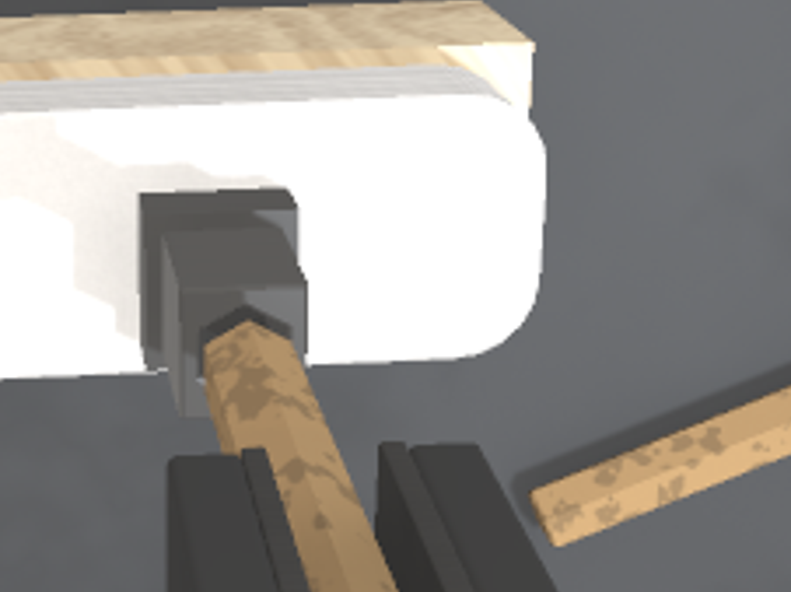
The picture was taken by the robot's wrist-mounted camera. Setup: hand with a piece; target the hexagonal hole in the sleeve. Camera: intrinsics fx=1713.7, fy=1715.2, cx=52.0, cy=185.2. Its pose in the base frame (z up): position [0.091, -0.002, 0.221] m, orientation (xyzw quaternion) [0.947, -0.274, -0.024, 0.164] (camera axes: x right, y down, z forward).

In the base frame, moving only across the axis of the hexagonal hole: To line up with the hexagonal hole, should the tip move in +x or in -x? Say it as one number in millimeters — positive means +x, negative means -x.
0
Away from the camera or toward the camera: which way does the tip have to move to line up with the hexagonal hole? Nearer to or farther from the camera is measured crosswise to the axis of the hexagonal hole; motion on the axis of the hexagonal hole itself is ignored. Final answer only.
Away
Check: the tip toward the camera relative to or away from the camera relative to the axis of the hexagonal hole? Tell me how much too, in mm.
Toward, 3 mm
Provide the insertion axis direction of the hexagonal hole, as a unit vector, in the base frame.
[0.00, 0.00, -1.00]
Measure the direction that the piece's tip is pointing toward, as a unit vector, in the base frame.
[0.00, 0.00, -1.00]
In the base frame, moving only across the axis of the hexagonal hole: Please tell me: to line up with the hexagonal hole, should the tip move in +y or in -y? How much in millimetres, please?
-y, 2 mm
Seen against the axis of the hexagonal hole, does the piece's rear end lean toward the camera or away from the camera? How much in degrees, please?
0 deg
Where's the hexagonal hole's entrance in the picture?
(244, 353)
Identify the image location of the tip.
(246, 364)
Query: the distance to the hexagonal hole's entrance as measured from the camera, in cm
17.7 cm
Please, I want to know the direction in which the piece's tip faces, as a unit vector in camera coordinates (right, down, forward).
[-0.04, -0.33, 0.94]
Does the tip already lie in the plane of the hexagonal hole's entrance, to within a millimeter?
No
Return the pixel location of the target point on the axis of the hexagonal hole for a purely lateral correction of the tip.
(255, 385)
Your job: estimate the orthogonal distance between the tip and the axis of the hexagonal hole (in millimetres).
3 mm
